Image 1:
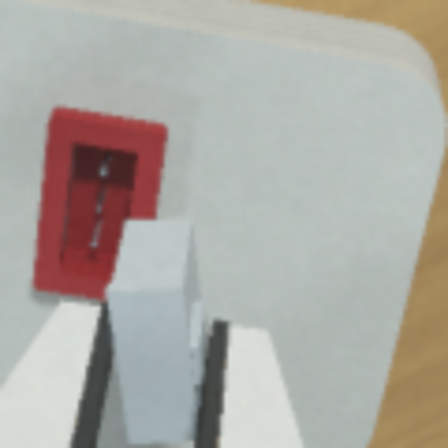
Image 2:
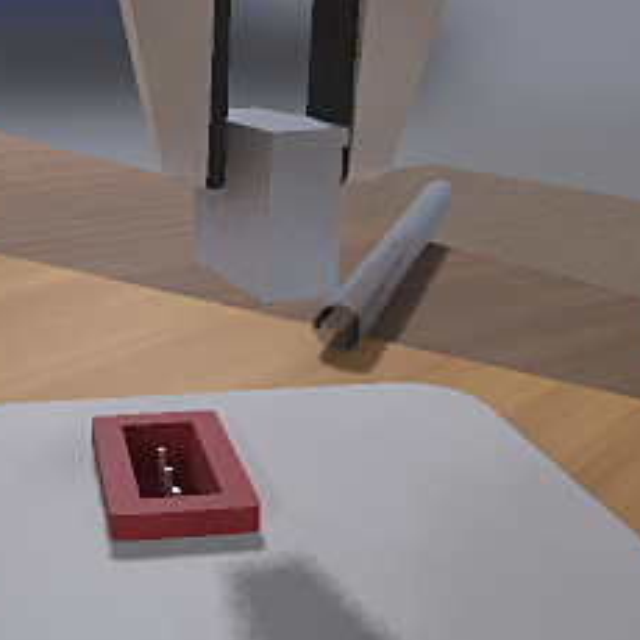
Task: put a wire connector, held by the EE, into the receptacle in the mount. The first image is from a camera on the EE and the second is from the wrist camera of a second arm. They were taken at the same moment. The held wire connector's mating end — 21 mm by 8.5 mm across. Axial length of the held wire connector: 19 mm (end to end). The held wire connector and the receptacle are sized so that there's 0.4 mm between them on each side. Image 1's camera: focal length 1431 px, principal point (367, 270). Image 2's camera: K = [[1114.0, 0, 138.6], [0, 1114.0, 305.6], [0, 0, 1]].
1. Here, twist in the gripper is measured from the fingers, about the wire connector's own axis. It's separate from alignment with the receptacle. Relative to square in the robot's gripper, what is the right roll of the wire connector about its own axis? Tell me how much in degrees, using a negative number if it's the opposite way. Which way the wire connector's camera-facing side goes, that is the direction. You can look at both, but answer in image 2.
+13
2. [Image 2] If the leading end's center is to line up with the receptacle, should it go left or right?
Left
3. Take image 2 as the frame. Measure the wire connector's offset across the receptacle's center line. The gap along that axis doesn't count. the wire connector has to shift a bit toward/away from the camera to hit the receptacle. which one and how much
toward, 4 mm
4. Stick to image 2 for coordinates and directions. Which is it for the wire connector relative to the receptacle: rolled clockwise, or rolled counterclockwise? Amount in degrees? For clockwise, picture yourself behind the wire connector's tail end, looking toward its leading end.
Counterclockwise, 13°
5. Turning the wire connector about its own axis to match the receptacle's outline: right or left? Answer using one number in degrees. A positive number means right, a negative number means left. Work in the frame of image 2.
-13
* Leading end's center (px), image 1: (167, 287)
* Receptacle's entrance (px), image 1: (97, 214)
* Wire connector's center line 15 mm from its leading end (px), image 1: (158, 351)
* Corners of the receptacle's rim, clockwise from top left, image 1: (72, 142), (138, 152), (121, 282), (58, 272)
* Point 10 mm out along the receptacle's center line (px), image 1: (88, 248)
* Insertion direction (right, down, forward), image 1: [-0.04, -0.51, 0.86]
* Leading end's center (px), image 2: (261, 279)
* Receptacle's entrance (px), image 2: (168, 457)
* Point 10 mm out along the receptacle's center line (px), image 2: (167, 378)
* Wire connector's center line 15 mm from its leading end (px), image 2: (263, 152)
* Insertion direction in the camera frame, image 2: [0.02, 0.96, 0.28]
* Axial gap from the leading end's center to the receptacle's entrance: 21 mm
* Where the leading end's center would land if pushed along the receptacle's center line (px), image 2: (259, 443)
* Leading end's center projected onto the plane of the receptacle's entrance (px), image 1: (179, 212)
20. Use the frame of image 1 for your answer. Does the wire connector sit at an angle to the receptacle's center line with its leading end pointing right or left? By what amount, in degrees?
0°
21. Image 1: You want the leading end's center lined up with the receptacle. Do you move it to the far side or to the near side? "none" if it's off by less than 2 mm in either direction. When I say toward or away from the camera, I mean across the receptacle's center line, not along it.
Far side
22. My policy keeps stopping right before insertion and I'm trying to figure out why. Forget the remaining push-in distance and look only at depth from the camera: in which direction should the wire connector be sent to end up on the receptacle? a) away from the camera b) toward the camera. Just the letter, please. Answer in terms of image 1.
a
